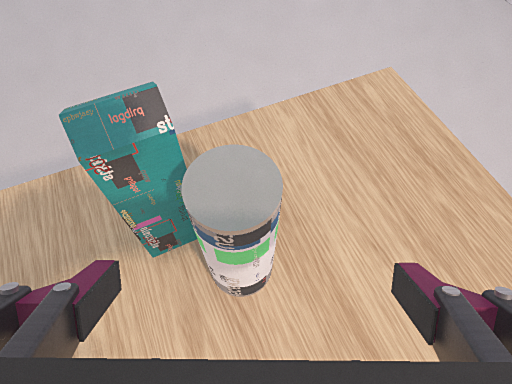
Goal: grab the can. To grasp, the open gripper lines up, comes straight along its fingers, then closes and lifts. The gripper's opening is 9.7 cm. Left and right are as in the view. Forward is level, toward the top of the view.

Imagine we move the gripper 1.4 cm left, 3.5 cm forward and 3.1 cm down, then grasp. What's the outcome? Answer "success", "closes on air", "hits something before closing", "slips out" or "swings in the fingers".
slips out
